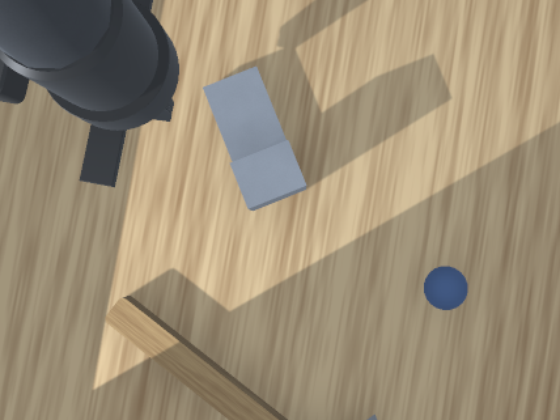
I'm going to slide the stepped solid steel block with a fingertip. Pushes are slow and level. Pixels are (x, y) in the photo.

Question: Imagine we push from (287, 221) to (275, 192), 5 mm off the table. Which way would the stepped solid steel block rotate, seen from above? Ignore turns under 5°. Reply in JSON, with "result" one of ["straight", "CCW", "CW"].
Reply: {"result": "straight"}
